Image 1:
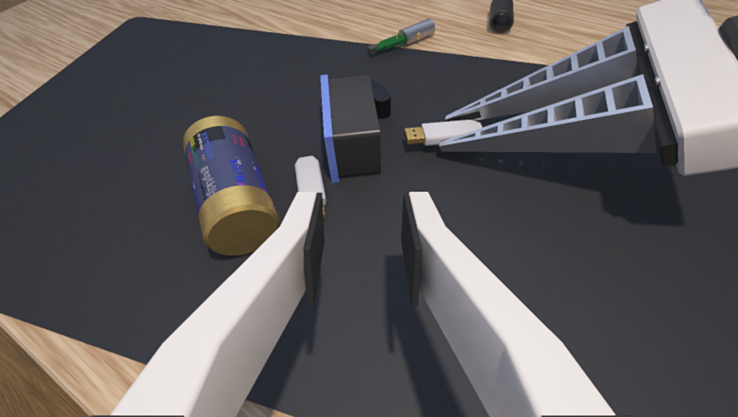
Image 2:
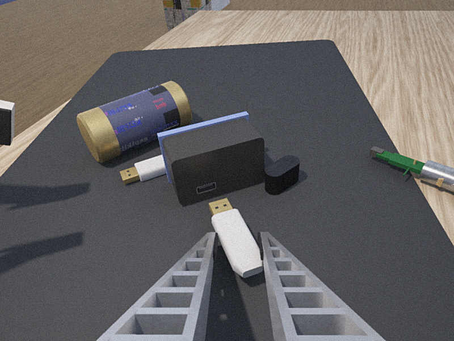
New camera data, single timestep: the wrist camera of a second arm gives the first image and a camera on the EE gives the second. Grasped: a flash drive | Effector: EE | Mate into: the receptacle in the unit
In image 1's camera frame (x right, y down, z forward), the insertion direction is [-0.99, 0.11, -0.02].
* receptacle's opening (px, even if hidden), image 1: [377, 144]
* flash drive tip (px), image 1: [405, 136]
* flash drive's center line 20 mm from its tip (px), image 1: [434, 133]
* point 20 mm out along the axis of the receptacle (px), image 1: [406, 141]
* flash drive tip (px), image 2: [217, 202]
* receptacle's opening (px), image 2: [206, 188]
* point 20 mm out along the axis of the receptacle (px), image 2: [215, 207]
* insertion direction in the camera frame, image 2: [-0.34, -0.56, 0.76]
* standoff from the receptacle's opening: 20.0 mm
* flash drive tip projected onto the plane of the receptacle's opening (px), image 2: [208, 183]
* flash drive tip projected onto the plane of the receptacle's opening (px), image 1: [376, 139]

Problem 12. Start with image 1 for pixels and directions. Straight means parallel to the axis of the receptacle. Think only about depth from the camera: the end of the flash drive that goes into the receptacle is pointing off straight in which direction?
Toward the camera

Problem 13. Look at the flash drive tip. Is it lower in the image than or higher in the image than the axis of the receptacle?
higher

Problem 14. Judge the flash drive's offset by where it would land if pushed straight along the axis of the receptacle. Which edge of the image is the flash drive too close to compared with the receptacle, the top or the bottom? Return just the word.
top
